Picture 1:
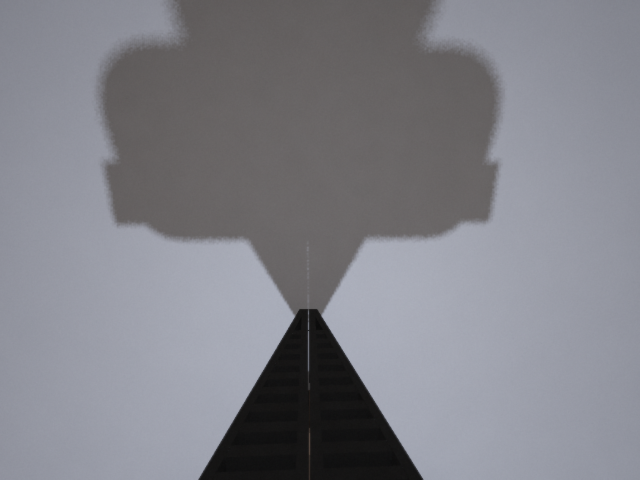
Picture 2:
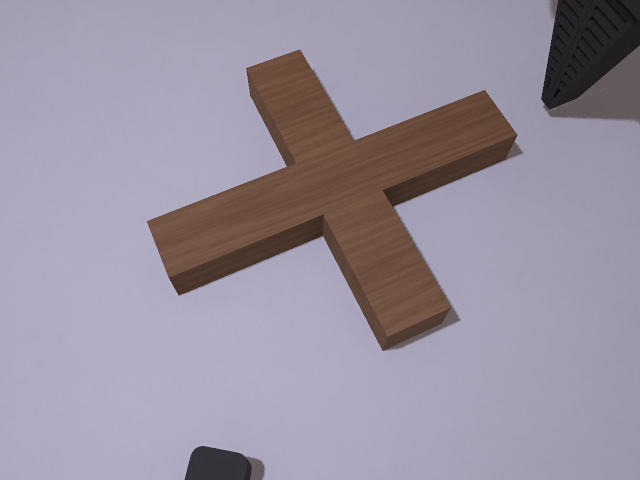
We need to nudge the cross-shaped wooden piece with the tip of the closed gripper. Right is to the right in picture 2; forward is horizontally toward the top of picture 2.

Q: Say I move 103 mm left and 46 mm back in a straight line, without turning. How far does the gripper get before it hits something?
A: About 30 mm
